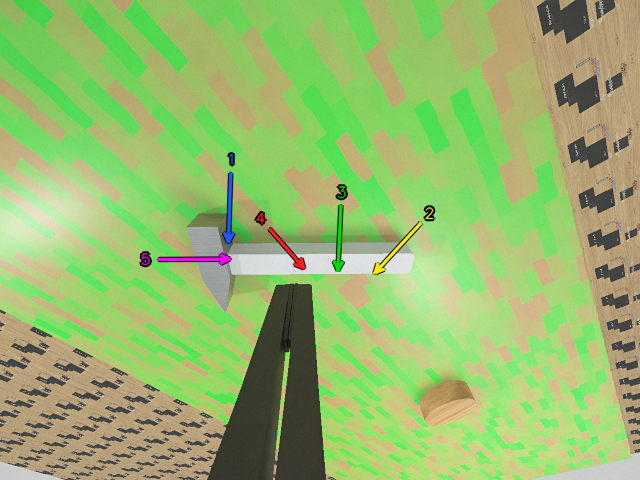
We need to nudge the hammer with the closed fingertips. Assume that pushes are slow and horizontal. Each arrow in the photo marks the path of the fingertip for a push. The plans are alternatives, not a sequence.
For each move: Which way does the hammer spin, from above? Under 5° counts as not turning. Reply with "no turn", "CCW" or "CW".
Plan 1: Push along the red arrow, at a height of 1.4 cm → CW
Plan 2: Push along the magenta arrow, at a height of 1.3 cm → no turn
